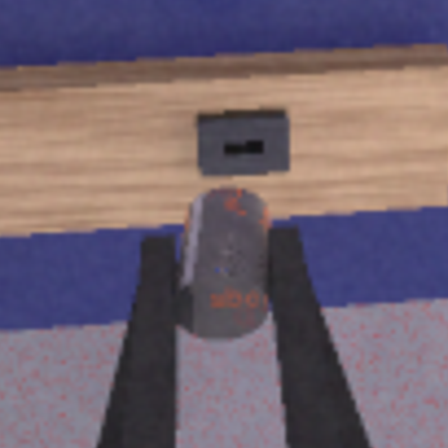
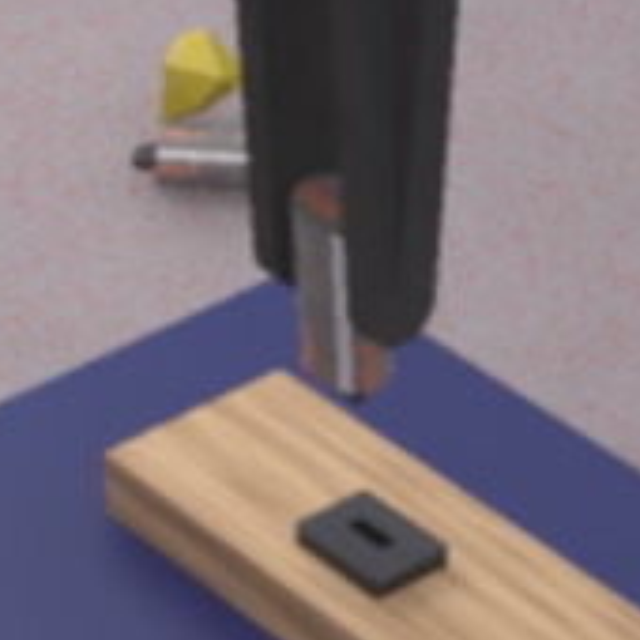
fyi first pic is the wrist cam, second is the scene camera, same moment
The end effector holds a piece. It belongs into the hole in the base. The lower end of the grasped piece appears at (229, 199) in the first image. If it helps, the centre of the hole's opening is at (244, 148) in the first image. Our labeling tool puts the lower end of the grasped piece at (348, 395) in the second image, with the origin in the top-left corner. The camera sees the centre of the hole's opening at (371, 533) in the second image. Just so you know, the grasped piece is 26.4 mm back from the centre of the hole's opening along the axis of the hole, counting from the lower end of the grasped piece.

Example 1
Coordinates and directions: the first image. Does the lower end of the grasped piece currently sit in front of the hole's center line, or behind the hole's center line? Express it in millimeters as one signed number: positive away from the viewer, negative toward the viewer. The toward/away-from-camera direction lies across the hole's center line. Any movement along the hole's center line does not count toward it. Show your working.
The first image: tip at (229, 199), hole at (244, 148)
The second image: tip at (348, 395), hole at (371, 533)
Let g be the gap along the axis, d the offset away from the first image's camera, and s the offset to the right in the first image
s ≈ -3.2 mm
In the first image it looks 7.7 mm out along the axis: 0.52 g + 0.85 d + 0.01 s = 7.7
In the second image it looks 17.0 mm out along the axis: 0.8 g + 0.4 d + 0.44 s = 17.0
Solving: g = 26.6 mm, d = -7.2 mm
Answer: -7.2

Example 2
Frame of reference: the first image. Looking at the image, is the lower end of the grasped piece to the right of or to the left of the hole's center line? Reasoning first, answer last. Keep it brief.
Tip at (229, 199), hole at (244, 148)
Gap along the axis ≈ 26.4 mm
Pushed straight in, it lands at (223, 116)
Its miss has a component of 17.5 px to the left
Scale that way ≈ 5.49 px/mm
Offset = 17.5 / 5.49 = 3.2 mm
Answer: left

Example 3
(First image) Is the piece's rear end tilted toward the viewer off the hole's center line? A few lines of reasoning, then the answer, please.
If it were straight, the piece would be seen about 34° from end-on
It's seen about 28° from end-on
Its rear end leans 34 - 28 = 6° toward the viewer, so its tip points away from the viewer
Answer: yes

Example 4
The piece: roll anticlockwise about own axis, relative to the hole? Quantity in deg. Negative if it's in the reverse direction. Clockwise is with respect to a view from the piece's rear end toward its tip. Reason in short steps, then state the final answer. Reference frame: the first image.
Across its tip, its midline runs from (215, 200) to (243, 199)
Matched to the hole, that would run from (215, 200) to (243, 199)
So it's rolled about 0°
Answer: 0

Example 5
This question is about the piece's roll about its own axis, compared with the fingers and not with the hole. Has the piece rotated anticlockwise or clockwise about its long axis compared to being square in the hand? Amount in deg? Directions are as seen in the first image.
0 degrees

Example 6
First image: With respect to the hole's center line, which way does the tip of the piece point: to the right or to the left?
right

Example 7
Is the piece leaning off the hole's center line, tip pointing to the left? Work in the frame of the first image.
no
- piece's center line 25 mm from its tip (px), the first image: (222, 287)
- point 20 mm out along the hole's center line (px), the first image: (250, 211)
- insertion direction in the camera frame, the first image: [-0.09, -0.37, 0.93]
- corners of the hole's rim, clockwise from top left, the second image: (345, 524), (361, 516), (397, 542), (381, 550)
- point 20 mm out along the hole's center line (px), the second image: (372, 405)
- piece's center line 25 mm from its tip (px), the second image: (340, 238)
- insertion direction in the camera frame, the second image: [0.06, 0.78, 0.62]
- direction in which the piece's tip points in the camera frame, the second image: [0.12, 0.69, 0.71]
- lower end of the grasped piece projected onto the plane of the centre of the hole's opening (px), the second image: (347, 566)

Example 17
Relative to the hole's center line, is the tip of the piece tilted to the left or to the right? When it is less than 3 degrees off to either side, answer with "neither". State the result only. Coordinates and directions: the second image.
neither
